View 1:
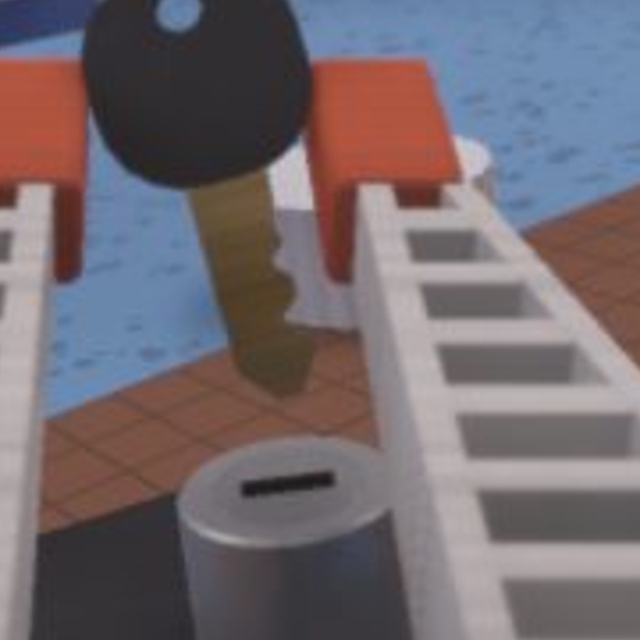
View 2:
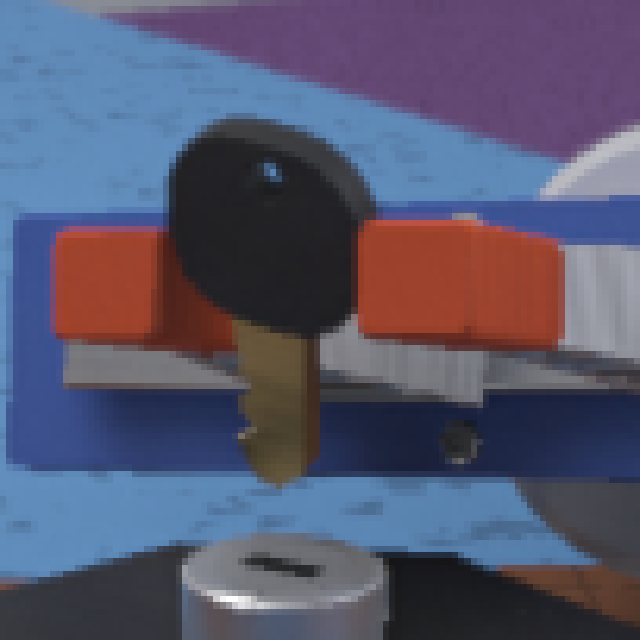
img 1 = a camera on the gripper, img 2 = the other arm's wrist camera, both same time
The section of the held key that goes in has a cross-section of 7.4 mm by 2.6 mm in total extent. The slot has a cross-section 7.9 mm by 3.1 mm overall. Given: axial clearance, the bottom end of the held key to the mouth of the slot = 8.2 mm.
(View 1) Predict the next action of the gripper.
Swing the held key's top 8.6 degrees right and 18.2 degrees toward the camera, pivoting on its tip. Shift the held key 1.3 mm left and 1.0 mm away from the camera. Then push it straight in.
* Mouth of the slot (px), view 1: [287, 484]
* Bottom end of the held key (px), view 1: [290, 395]
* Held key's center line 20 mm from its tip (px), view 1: [222, 160]
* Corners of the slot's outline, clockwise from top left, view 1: [240, 482], [332, 470], [336, 487], [241, 499]
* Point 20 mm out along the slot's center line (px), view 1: [255, 255]
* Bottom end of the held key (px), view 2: [276, 478]
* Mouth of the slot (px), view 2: [283, 566]
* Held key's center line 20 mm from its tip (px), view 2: [274, 301]
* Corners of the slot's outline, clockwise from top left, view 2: [237, 564], [253, 554], [329, 569], [313, 579]
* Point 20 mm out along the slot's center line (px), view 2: [284, 360]
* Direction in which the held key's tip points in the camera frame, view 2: [0.01, 0.79, 0.62]
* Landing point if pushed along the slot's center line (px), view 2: [276, 560]
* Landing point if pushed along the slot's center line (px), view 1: [303, 488]

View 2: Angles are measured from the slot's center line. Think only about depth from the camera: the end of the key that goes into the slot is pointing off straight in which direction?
Away from the camera

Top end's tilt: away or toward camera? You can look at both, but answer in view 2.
toward
